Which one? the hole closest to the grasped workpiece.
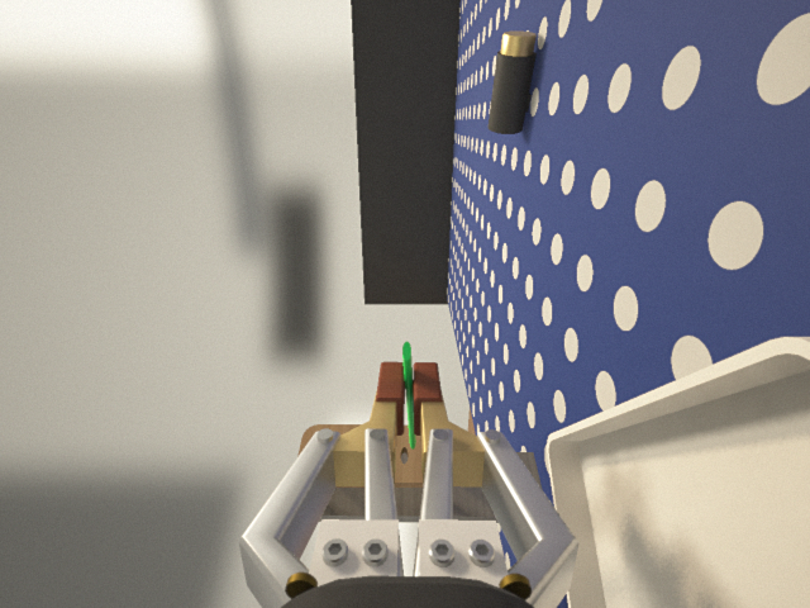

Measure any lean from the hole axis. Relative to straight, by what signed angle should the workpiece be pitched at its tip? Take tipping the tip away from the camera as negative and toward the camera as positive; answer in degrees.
+4°
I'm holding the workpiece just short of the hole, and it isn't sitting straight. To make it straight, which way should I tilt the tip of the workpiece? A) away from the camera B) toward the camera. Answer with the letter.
B
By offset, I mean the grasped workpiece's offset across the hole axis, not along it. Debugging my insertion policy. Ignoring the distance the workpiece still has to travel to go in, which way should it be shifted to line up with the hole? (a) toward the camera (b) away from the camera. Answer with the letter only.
a
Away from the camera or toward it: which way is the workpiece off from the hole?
away
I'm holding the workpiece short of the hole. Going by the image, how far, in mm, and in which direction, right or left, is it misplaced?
4.2 mm, right
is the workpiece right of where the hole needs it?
yes
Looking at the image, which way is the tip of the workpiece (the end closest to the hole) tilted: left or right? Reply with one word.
right
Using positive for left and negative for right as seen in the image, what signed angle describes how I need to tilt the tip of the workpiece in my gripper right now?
2°
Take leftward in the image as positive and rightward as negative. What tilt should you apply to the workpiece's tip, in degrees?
2°
